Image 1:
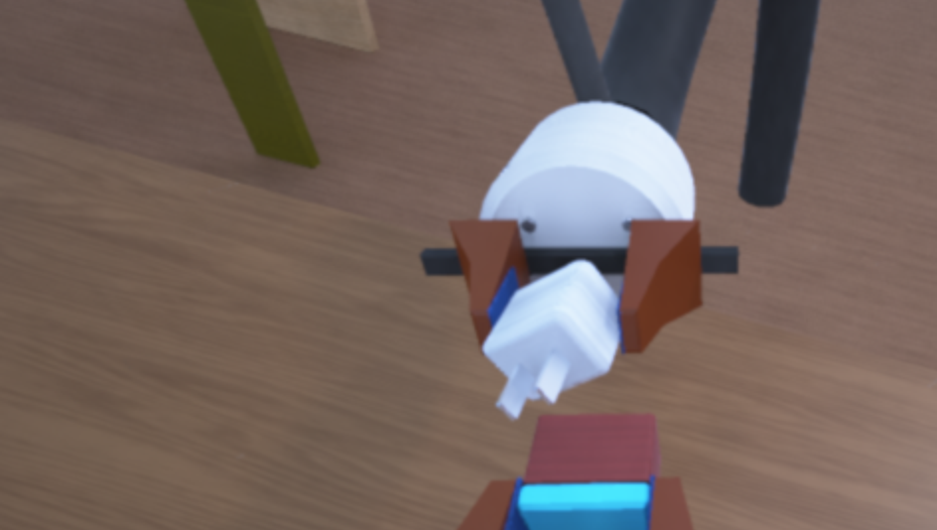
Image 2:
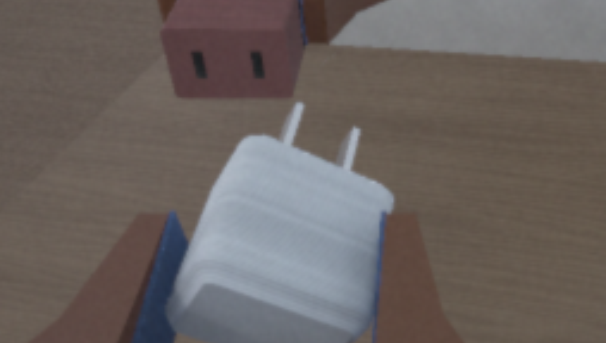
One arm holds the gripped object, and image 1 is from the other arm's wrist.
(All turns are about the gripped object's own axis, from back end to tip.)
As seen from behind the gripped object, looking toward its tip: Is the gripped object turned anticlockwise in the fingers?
no
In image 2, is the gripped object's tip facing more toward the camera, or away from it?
away
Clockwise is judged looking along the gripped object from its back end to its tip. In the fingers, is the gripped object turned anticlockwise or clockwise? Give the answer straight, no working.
clockwise
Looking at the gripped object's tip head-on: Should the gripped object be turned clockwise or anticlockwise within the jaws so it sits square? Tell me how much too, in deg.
clockwise, 29.5°
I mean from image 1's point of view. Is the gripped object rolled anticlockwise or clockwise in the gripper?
anticlockwise
